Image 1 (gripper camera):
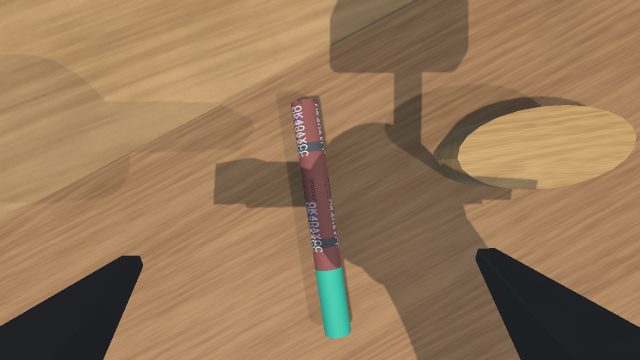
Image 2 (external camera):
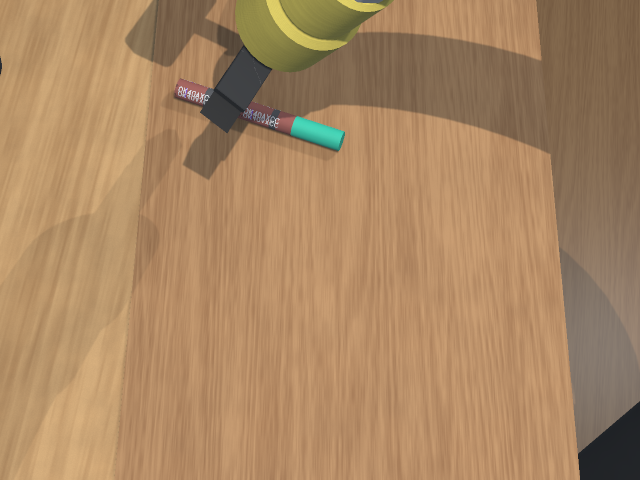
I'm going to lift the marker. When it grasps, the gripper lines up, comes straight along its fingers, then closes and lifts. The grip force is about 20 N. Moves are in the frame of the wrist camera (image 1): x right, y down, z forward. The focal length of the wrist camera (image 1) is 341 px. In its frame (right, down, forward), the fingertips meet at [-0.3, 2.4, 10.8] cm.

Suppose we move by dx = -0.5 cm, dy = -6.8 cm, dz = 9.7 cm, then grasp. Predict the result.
It's held firmly, and lifts cleanly.

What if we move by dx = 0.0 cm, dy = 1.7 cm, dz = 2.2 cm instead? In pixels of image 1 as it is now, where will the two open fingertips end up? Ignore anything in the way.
[172, 291] and [450, 285]

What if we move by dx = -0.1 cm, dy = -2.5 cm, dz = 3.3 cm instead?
[180, 179] and [438, 176]

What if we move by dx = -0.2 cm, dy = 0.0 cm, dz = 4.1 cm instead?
[187, 237] and [430, 233]

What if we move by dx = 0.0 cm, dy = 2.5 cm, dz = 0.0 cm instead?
[141, 341] and [476, 332]
